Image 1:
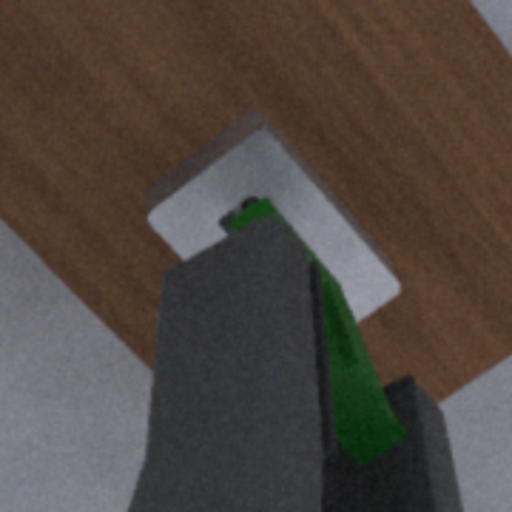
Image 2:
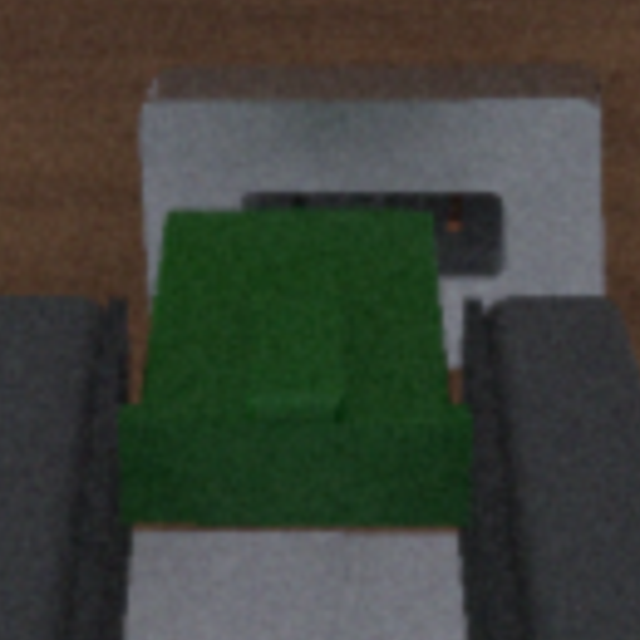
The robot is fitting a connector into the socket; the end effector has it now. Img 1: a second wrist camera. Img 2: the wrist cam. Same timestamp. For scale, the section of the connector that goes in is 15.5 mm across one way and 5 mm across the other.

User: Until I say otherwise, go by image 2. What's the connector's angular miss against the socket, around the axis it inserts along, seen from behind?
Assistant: 2.2 degrees clockwise
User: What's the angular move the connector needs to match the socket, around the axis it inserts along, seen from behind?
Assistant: 2.2 degrees counterclockwise
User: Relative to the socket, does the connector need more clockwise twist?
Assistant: No.
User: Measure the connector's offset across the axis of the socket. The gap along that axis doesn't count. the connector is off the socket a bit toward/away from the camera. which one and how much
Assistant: toward, 1.9 mm
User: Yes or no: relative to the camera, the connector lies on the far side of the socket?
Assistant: No
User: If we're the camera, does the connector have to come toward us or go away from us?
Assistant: away from us
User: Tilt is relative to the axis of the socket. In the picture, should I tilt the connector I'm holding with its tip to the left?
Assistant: No
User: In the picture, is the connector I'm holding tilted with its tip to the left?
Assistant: Yes
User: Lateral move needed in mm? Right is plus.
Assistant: 4.2 mm
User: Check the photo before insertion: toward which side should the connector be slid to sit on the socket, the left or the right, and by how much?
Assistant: The right, 4.2 mm
